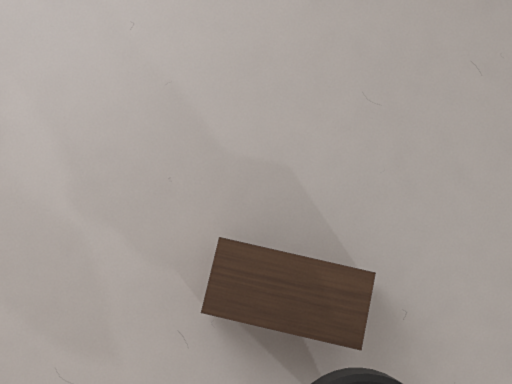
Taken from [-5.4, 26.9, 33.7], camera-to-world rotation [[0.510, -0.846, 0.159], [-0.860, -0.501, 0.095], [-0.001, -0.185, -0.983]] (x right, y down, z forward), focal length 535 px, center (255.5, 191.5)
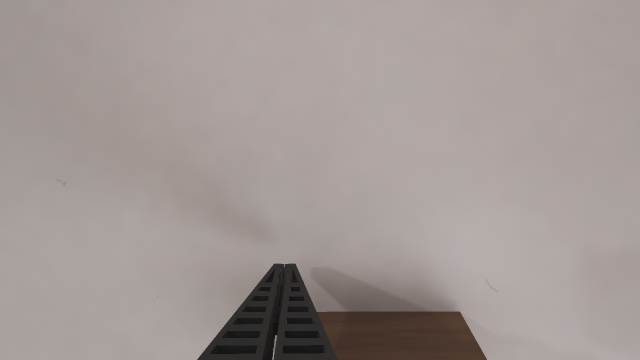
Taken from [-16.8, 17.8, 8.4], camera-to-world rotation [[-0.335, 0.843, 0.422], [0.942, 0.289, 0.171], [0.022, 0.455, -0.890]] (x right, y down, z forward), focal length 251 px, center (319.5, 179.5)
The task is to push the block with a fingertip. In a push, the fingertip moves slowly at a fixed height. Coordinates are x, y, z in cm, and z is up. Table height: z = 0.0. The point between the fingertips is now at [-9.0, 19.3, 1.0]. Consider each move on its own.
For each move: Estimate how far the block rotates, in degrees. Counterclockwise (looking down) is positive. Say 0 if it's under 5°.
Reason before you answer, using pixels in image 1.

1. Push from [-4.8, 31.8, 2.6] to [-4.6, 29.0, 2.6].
Center of mass: [286, 292]
Path: [189, 240] to [231, 262]
Looking along the push, its line passes 0.1 cm left of the center of mass.
That leaves almost no lever to turn it.
Answer: 0

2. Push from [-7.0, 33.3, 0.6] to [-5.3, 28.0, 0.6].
Center of mass: [286, 292]
Path: [153, 261] to [242, 282]
The line of the push goes through the center of mass.
That leaves almost no lever to turn it.
Answer: 0

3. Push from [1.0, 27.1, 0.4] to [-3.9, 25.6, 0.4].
Center of mass: [286, 292]
Path: [304, 203] to [287, 283]
The line of the push goes through the center of mass.
That leaves almost no lever to turn it.
Answer: 0

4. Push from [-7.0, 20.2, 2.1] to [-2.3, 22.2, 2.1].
Center of mass: [286, 292]
Path: [344, 379] to [351, 288]
Looking along the push, its line passes 3.7 cm right of the center of mass.
Pushing on the right turns it counterclockwise.
Answer: 35

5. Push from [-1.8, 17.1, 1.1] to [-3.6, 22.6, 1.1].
Center of mass: [286, 292]
Path: [429, 326] to [334, 304]
The line of the push goes through the center of mass.
That leaves almost no lever to turn it.
Answer: 0

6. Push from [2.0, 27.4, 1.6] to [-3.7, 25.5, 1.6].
Center of mass: [286, 292]
Path: [310, 184] to [290, 280]
Looking along the push, its line passes 0.1 cm left of the center of mass.
That leaves almost no lever to turn it.
Answer: 0
